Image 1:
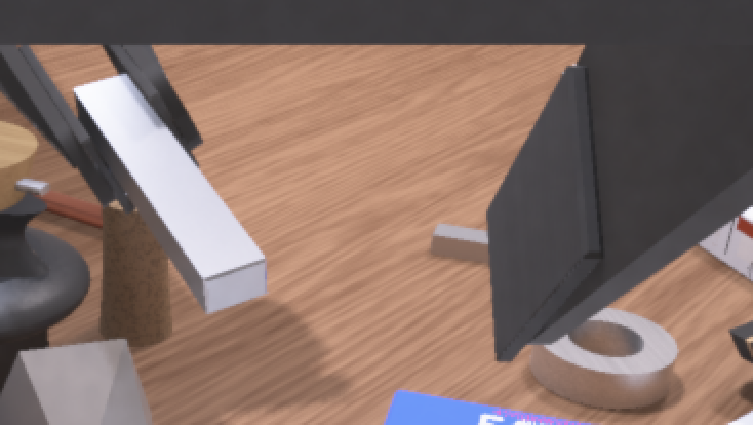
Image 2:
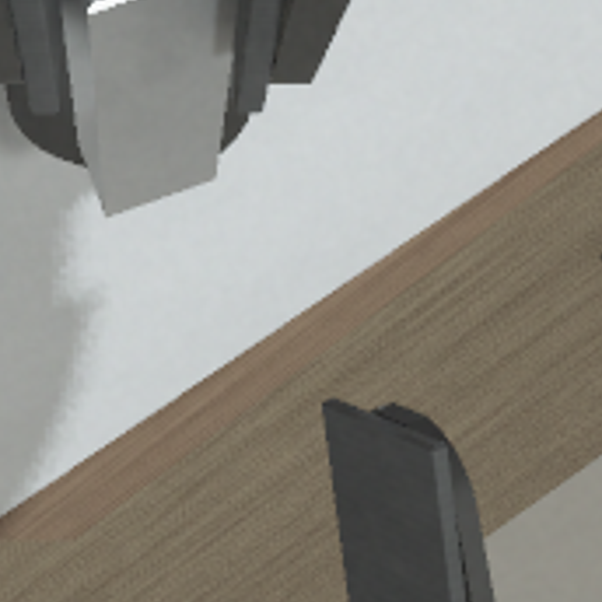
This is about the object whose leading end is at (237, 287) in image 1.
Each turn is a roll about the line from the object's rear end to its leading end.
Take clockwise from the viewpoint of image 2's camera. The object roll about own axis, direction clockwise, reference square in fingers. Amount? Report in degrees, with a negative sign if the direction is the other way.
-20
